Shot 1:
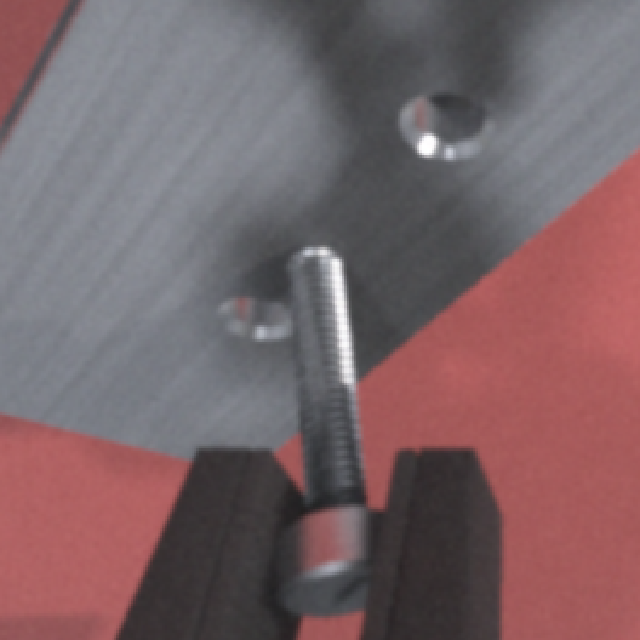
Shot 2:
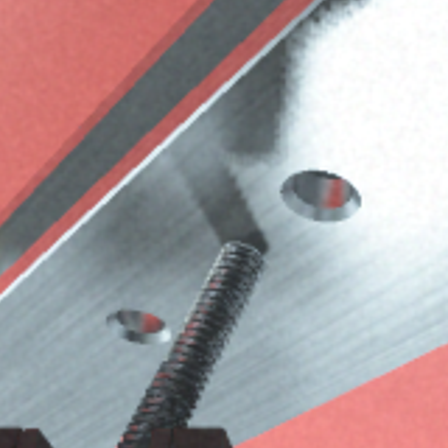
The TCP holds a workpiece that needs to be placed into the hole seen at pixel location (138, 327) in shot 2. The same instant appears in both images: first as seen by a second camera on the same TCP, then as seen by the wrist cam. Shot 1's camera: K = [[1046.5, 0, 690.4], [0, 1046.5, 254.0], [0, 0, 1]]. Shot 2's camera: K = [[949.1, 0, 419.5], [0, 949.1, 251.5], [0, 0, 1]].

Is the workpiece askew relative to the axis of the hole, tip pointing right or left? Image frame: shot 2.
Right

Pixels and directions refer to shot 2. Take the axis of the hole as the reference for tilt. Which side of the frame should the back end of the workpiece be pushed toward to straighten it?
Right

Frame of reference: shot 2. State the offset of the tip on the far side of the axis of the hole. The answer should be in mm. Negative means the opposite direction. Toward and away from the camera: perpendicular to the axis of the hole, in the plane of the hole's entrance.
-25

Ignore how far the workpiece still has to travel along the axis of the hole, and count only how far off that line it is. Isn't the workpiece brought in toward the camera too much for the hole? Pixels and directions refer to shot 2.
Yes

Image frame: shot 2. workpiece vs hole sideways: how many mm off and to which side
11 mm, right

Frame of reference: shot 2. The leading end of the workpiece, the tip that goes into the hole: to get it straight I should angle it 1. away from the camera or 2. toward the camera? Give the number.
1

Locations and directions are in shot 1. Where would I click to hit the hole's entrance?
(447,126)

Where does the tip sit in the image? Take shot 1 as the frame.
(315,264)

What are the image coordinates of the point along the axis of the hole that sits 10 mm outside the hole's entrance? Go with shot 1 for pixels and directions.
(439,204)

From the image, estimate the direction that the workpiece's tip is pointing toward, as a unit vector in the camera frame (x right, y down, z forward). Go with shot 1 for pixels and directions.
[-0.28, -0.76, 0.58]

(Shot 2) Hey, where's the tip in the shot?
(245,255)

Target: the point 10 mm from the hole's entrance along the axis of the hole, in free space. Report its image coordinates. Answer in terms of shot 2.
(119,389)

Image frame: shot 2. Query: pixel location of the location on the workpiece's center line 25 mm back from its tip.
(153,433)

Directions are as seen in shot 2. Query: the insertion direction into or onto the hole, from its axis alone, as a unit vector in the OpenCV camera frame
[0.08, -0.80, 0.59]

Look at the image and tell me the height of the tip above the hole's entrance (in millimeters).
1 mm

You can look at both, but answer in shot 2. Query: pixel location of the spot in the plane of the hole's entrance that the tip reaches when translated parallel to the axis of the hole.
(247,251)

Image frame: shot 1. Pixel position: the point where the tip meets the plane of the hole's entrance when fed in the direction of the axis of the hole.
(316,259)

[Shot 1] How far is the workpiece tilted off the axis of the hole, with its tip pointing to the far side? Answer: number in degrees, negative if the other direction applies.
5

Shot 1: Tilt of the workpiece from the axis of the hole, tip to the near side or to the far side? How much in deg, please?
Far side, 5°
